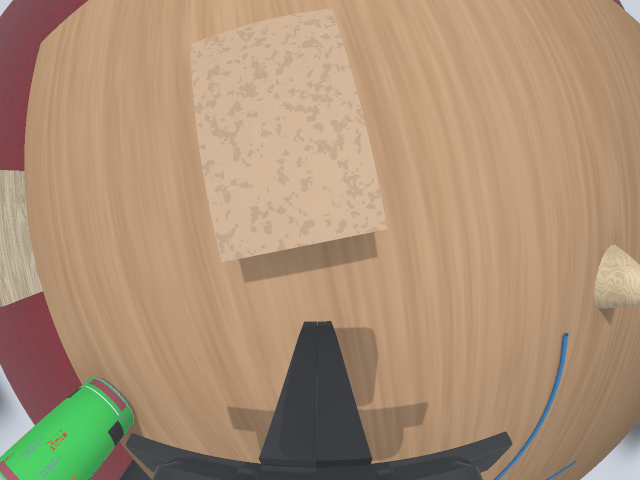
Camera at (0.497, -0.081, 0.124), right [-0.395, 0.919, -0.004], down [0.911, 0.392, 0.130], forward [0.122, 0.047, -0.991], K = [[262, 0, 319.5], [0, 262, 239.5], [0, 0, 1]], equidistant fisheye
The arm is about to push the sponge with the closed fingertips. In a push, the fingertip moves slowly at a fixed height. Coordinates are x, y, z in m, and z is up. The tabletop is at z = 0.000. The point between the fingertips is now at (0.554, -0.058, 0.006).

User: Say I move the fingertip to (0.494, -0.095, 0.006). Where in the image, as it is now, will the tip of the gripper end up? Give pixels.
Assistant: (293, 187)

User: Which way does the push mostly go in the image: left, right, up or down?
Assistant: up

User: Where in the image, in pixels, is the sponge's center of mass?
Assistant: (281, 127)

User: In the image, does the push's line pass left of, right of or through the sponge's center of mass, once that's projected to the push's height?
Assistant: Through it

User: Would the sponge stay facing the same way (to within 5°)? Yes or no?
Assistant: Yes
